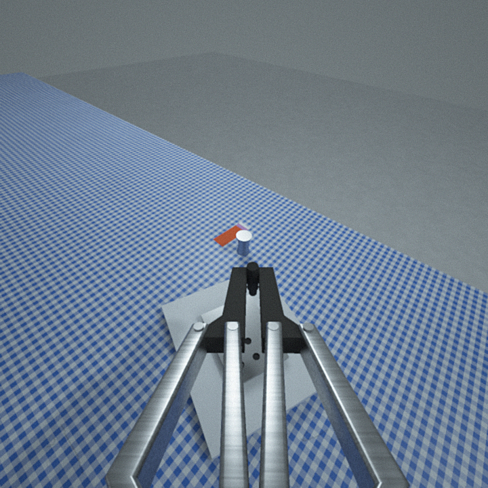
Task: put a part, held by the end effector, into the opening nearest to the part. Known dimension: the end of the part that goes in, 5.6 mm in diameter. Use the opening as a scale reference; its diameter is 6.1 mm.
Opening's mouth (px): (248, 341)
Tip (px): (252, 292)
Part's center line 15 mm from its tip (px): (252, 278)
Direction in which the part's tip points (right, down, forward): [0.03, 0.73, 0.69]
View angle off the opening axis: 23.9°
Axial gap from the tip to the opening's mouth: 65.5 mm
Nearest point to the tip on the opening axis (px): (253, 298)
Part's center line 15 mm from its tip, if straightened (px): (254, 279)
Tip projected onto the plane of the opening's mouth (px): (247, 336)
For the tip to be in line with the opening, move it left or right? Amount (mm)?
0.8 mm right
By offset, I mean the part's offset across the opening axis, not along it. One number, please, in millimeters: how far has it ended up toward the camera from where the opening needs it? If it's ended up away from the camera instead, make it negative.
-4.0 mm
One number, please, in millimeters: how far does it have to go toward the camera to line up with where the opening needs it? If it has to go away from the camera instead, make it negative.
+4.0 mm
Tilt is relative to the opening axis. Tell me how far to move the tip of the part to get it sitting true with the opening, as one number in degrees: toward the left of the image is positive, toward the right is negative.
4.3°
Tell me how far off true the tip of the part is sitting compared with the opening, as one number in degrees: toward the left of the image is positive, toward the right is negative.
-4.3°
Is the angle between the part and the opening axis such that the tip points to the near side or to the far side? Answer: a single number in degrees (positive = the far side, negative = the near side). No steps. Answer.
-1.4
